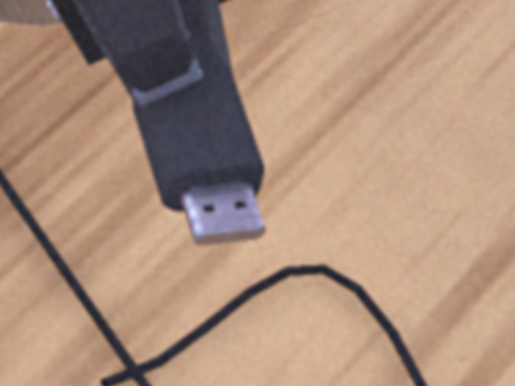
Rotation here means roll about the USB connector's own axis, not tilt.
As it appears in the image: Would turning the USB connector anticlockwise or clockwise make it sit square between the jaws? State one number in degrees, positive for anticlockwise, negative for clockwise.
+26
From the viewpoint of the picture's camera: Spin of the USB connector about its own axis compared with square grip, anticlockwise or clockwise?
clockwise
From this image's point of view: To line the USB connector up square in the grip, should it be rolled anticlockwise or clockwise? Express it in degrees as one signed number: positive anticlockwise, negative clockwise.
+26
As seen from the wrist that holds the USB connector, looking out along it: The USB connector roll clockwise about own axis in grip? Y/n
no
